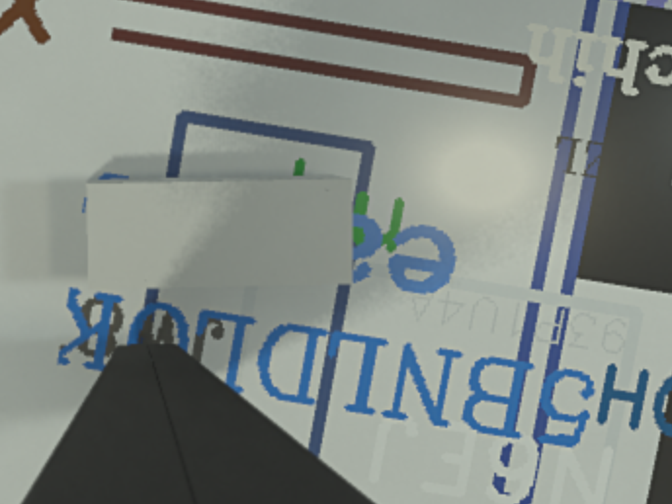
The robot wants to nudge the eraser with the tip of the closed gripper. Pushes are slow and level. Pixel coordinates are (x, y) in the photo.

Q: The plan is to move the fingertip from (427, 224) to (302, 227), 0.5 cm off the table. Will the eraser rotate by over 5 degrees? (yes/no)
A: no
